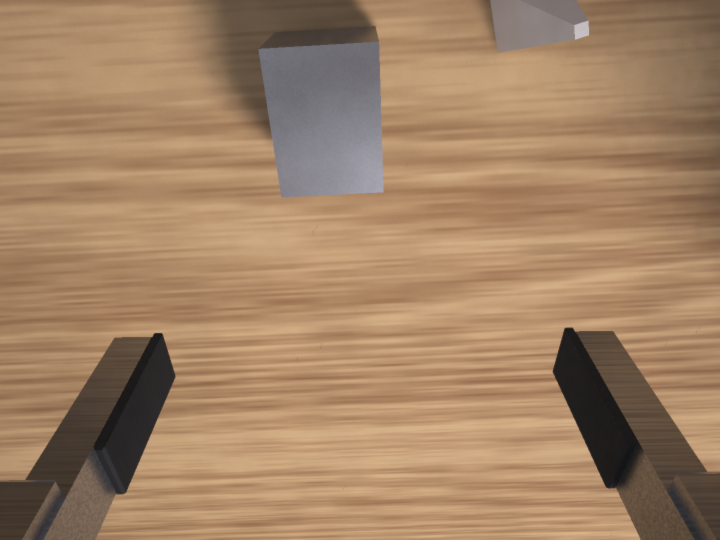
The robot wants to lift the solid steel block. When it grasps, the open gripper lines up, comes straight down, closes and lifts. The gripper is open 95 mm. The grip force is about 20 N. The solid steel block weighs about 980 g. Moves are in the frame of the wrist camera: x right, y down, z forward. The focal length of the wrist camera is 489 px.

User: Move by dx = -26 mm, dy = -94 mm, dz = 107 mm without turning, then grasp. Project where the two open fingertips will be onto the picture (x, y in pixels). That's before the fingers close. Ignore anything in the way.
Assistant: (203, 112) and (408, 109)

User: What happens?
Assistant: It's held firmly, and lifts cleanly.

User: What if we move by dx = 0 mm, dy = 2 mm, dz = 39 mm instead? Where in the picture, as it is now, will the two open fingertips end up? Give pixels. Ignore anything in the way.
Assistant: (216, 340) and (509, 337)

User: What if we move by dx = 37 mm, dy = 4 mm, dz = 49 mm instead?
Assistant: (331, 340) and (607, 337)

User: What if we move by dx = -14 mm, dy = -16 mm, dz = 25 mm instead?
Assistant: (154, 287) and (476, 282)

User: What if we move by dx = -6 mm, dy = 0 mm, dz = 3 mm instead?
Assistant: (149, 352) and (527, 347)
